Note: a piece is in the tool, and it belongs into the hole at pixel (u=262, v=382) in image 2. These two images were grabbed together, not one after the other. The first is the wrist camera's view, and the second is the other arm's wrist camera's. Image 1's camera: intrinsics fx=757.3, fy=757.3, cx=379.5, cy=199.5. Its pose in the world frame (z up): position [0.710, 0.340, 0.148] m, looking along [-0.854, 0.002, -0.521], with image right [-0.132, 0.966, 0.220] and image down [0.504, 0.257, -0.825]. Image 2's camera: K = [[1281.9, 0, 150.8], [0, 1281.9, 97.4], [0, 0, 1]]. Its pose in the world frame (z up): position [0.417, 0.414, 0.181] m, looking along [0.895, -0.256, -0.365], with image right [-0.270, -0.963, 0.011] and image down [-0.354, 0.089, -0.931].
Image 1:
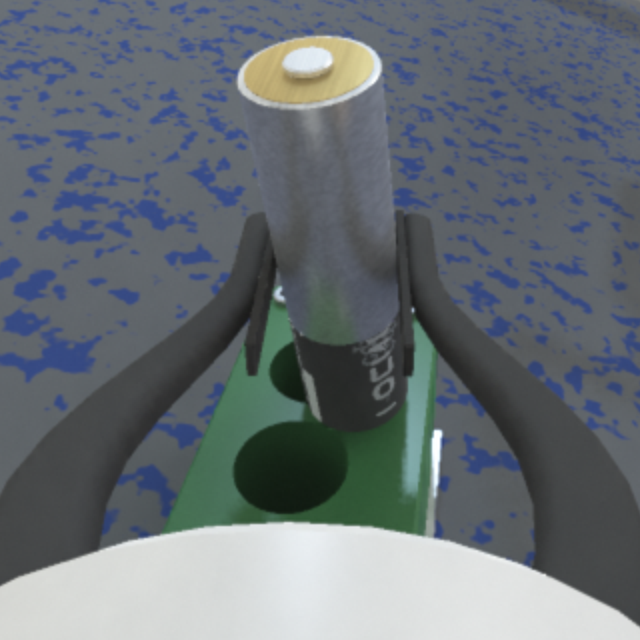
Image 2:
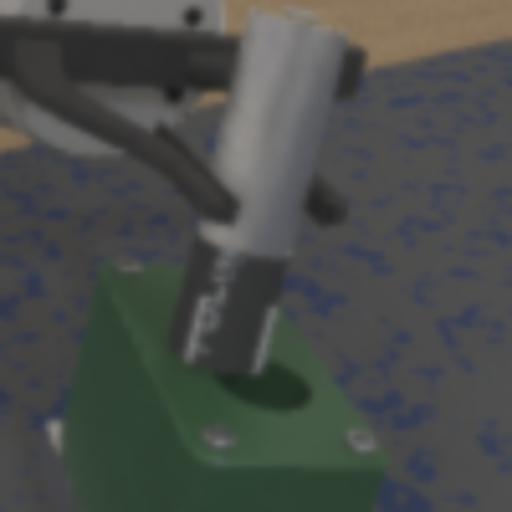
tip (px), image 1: (357, 389)
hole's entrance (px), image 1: (319, 367)
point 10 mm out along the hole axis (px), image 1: (317, 326)
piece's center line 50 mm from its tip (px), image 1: (323, 164)
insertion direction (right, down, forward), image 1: [0.00, 0.86, 0.51]
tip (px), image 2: (213, 355)
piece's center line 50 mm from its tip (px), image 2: (279, 98)
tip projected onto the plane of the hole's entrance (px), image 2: (211, 362)
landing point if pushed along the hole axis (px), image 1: (357, 395)

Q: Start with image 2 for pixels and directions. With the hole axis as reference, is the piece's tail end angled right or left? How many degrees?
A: left, 1°

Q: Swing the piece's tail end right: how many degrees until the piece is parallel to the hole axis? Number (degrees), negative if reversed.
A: 1

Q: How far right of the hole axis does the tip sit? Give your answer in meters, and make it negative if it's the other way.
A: -0.0101

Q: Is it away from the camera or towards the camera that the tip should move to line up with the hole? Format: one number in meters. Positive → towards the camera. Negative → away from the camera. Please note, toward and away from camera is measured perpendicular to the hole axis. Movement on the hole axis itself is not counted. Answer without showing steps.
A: 0.0016

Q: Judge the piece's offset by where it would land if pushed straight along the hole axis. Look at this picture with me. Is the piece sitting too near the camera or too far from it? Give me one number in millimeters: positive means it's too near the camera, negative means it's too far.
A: -1.6 mm

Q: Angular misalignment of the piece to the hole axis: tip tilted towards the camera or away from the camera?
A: towards

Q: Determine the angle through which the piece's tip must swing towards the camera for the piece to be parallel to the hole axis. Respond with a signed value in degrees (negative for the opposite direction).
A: -9
